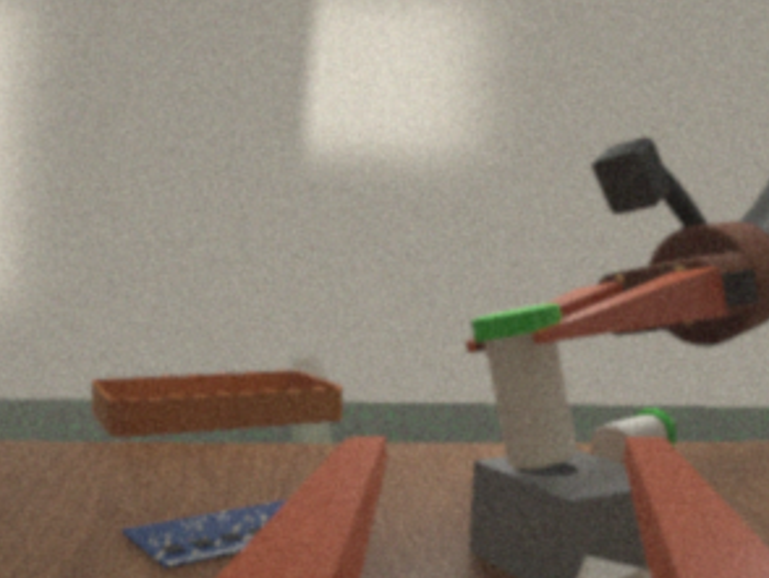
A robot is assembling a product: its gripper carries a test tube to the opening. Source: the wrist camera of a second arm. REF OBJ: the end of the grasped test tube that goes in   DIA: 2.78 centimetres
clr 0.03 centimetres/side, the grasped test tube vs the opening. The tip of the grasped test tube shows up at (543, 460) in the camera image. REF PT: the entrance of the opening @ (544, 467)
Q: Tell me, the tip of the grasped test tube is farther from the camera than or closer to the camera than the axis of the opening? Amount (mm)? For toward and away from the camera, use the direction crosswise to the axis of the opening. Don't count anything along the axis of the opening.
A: Unclear from this view: probably between 19.0 mm closer and 0.0 mm. A closer look or another angle would help.
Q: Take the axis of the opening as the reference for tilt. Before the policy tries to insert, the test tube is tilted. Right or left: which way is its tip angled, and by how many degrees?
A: Right, 14.8 degrees
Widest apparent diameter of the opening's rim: 68 px
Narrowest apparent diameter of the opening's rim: 17 px
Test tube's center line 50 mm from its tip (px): (519, 336)
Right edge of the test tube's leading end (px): (574, 454)
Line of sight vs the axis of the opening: 75.7°
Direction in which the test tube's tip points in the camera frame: [0.19, 0.97, 0.16]
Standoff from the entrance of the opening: 6.8 mm
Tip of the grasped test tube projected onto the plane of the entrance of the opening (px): (541, 476)
